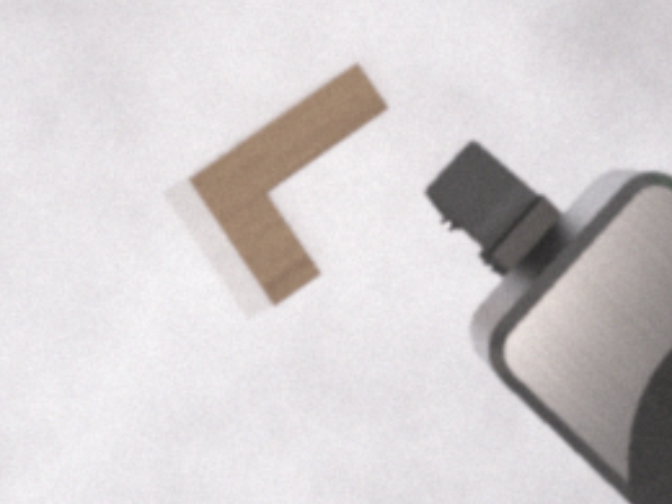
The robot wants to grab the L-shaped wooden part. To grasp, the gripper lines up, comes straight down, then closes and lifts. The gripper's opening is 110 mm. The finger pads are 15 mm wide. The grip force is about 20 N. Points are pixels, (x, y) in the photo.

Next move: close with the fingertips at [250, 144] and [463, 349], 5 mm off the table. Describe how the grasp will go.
A finger hits the L-shaped wooden part on the way in.
